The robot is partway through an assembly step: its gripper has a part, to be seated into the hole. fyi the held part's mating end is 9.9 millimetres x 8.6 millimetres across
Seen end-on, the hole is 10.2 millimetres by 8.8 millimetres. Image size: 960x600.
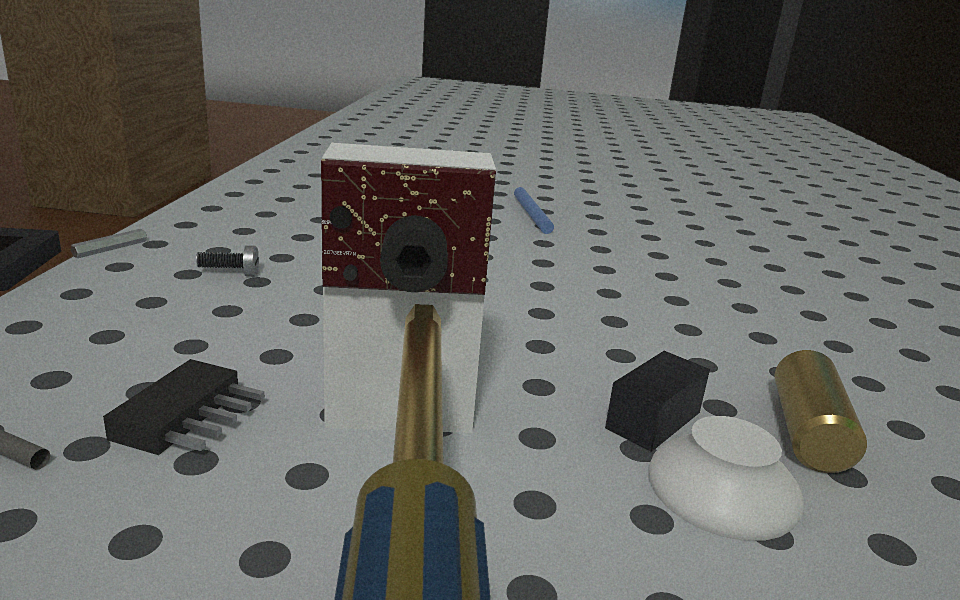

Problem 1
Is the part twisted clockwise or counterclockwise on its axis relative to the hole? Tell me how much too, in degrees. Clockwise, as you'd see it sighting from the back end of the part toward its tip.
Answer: 0°
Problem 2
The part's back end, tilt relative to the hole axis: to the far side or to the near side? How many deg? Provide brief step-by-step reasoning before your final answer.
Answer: Tip at (423, 317)
50 mm back along its center line: (419, 417)
If it were straight, that would be at (419, 415)
The difference has a component of 1.2 px to the far side
At about 3.91 px/mm, that's 1.2 / 3.91 = 0.3 mm
Its back end leans asin(0.3 / 50) = 0° that way
So: 0°
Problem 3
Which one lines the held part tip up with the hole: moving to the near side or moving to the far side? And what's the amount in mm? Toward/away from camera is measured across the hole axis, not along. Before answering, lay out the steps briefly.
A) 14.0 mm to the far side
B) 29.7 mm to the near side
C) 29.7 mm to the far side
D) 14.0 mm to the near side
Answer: Tip at (423, 317), hole at (413, 261)
Gap along the axis ≈ 6.9 mm
Pushed straight in, it lands at (423, 307)
Its miss has a component of 45.1 px to the far side
Scale that way ≈ 3.23 px/mm
Offset = 45.1 / 3.23 = 14.0 mm
So: D
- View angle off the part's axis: 26°
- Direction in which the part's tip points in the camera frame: [-0.06, -0.41, 0.91]
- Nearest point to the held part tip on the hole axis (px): (413, 270)
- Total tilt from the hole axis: 0°
